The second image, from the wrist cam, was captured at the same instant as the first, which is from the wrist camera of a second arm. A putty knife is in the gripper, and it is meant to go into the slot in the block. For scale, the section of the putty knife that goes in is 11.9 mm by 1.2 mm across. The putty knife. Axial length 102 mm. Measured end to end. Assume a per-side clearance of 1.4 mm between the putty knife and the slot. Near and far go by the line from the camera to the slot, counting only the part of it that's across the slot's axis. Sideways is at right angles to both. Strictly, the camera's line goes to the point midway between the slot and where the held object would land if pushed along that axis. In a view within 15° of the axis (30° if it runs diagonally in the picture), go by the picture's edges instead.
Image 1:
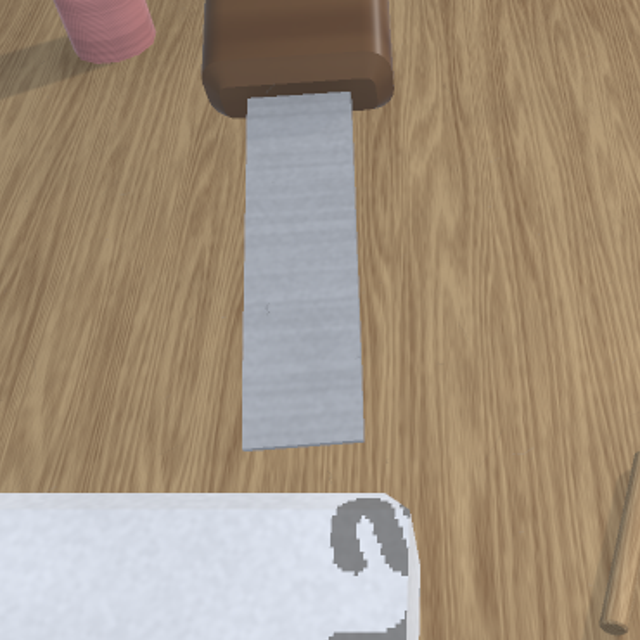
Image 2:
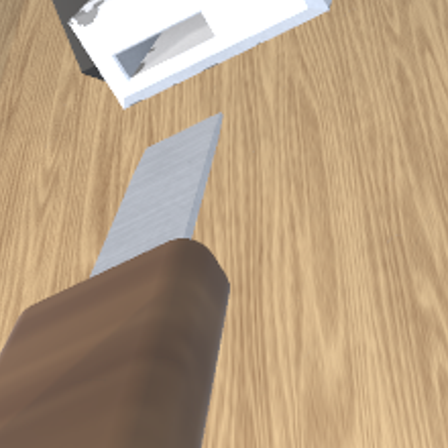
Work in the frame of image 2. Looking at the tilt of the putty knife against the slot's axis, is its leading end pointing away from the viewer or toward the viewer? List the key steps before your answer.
Leading end at [184, 132]
50 mm back along its center line: [115, 329]
If it were straight, that would be at [79, 343]
The difference has a component of 27.9 px toward the viewer
At about 8.44 px/mm, that's 27.9 / 8.44 = 3.3 mm
Its back end leans asin(3.3 / 50) = 4° that way, so its leading end points away from the viewer
=> away
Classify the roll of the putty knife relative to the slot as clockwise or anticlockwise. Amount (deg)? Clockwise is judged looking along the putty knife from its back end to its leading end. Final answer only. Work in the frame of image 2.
0 degrees
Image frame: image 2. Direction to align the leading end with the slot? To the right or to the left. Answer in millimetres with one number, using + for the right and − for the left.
-8.2
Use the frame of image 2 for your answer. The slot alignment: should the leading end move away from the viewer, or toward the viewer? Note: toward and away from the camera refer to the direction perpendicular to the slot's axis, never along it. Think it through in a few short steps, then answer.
Image 2: leading end at [184, 132], slot at [164, 46]
Image 1: leading end at [303, 445], slot at [278, 522]
Let g be the gap along the axis, d the offset away from image 2's camera, and s the offset to the right in image 2
s ≈ 8.2 mm
In image 2 it looks 8.3 mm out along the axis: 0.4 g + 0.91 d - 0.06 s = 8.3
In image 1 it looks 7.7 mm out along the axis: 0.95 g - 0.1 d - 0.3 s = 7.7
Solving: g = 11.2 mm, d = 4.7 mm
=> toward
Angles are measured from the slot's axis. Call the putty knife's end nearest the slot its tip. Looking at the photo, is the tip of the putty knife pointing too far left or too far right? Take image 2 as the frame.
It's pointing too far left.
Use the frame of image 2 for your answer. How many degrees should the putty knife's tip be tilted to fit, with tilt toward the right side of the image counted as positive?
3°
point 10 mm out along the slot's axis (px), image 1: [287, 414]
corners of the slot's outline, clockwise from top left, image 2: [114, 56], [201, 13], [215, 37], [129, 79]
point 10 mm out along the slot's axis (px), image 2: [148, 71]
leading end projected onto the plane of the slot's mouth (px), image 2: [199, 101]
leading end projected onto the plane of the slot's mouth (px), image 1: [295, 555]
